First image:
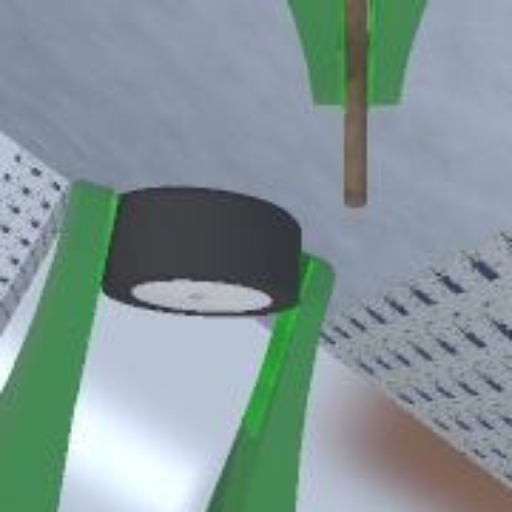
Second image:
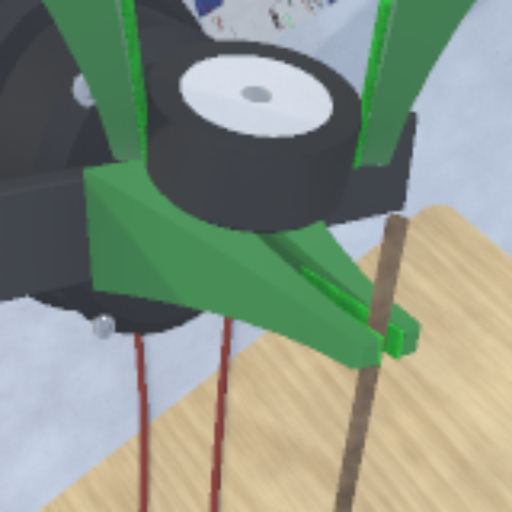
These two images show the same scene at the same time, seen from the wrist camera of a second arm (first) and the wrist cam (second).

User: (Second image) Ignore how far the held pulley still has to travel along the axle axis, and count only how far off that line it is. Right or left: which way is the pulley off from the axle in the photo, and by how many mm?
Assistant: Left, 22.6 mm

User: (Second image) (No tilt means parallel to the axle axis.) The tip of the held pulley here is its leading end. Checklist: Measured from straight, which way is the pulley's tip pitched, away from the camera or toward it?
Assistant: The tip is pitched 7° away from the camera.

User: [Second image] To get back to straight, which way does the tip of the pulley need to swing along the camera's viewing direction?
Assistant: Toward the camera

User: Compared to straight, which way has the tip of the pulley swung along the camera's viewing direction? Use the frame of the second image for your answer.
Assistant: Away from the camera

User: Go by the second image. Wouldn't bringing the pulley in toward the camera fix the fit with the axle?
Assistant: No

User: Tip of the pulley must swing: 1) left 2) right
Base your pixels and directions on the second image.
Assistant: 2

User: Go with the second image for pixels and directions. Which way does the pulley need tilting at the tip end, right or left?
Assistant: Right

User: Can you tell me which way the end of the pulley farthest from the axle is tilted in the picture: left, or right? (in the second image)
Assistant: Right
